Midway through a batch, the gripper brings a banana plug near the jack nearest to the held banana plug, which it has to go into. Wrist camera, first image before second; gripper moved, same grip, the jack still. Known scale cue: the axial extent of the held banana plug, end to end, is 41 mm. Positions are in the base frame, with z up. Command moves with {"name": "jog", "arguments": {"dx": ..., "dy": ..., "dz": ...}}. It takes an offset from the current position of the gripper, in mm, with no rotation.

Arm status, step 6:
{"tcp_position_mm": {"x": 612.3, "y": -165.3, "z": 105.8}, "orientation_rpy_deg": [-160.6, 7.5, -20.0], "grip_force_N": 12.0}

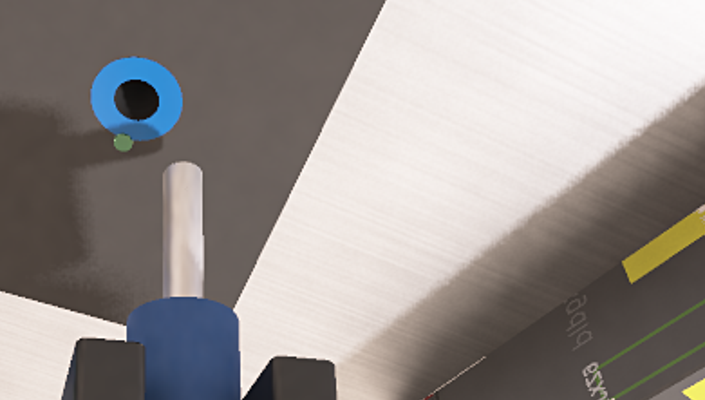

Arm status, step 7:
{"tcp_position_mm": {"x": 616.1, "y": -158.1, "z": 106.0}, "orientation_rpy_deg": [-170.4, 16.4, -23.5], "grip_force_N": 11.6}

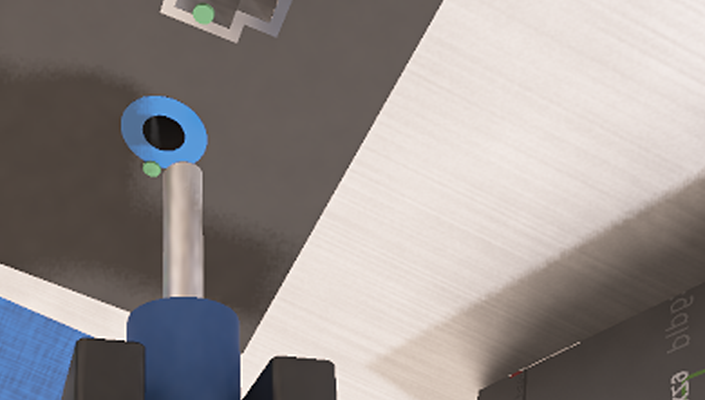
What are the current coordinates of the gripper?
{"x": 616.1, "y": -158.1, "z": 106.0}
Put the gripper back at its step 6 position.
{"name": "jog", "arguments": {"dx": -3.8, "dy": -7.2, "dz": -0.2}}
